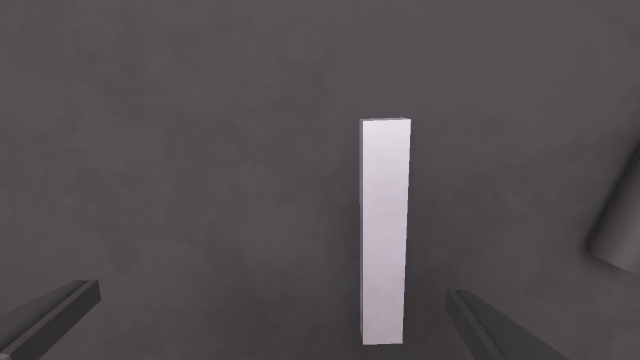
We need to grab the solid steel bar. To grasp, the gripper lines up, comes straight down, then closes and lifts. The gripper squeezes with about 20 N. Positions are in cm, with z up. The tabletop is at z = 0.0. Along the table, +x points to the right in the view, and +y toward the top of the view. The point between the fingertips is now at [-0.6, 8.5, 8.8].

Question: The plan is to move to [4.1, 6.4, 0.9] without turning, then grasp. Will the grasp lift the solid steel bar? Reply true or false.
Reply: true

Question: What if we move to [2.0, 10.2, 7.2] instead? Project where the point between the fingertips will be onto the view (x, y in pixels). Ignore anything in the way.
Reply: [361, 214]

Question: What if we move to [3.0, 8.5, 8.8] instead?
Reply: [403, 292]
